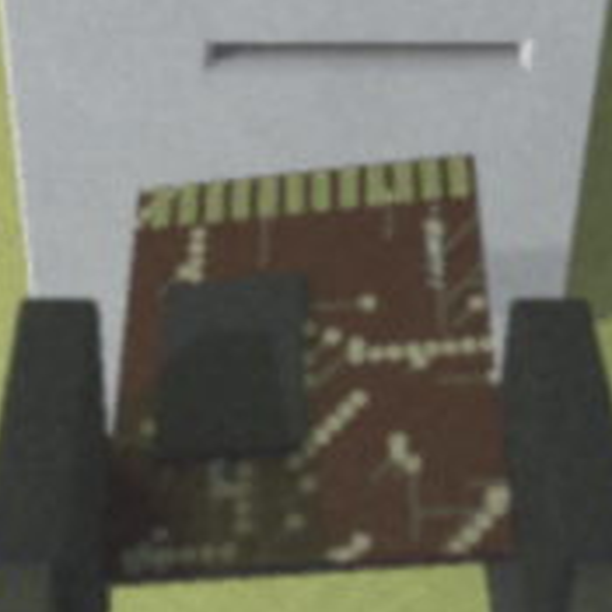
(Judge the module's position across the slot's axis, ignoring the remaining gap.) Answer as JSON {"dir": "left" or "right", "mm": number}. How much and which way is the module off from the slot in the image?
{"dir": "left", "mm": 6}

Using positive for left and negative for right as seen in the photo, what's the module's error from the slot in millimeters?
+6 mm

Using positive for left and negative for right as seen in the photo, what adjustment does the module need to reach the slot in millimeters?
-6 mm

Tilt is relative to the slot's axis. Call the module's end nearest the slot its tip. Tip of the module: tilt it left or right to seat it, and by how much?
Left by 3°

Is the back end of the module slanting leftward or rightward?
It slants leftward.

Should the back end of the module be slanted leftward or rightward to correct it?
It should be slanted rightward.

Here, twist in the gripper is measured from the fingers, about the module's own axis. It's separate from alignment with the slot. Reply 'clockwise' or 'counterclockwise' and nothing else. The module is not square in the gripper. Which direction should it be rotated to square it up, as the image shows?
clockwise

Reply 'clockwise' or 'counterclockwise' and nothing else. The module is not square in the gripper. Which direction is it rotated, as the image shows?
counterclockwise

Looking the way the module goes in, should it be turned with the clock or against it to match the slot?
With it

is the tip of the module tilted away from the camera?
no

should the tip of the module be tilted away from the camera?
yes
